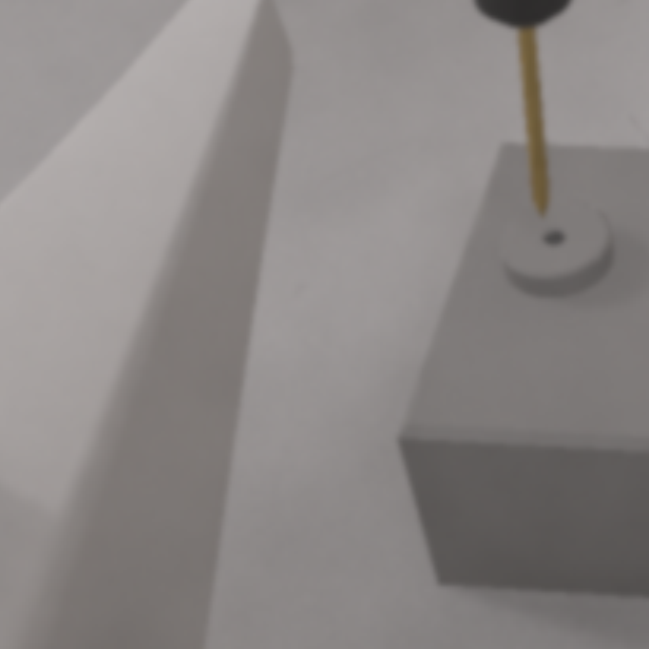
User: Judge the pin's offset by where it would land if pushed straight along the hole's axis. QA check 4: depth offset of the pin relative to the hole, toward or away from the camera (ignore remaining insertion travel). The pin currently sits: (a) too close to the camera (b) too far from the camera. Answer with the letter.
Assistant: a

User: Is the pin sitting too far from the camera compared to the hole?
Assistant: No

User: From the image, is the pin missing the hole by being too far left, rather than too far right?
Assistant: Yes

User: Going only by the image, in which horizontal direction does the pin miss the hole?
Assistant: Leftward

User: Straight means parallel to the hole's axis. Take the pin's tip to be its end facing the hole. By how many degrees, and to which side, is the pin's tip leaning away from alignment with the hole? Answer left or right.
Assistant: 4 degrees, left
